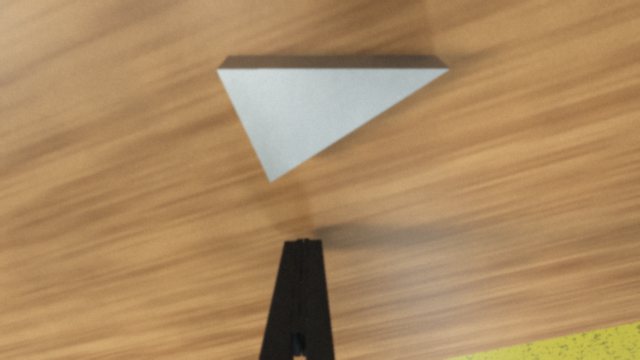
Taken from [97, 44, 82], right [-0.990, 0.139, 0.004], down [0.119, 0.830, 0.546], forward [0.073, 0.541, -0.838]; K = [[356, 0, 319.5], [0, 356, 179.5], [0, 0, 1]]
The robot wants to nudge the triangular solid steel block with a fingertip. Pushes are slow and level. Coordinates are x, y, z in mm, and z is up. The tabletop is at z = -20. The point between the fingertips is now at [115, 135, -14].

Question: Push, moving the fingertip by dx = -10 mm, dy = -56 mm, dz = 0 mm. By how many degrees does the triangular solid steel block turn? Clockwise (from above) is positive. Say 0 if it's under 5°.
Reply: 33

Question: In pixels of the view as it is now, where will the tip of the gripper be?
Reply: [307, 102]

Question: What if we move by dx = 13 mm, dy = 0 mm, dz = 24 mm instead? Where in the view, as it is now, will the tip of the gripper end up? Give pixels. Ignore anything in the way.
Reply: [260, 308]

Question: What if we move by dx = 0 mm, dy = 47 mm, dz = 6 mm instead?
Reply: [322, 340]
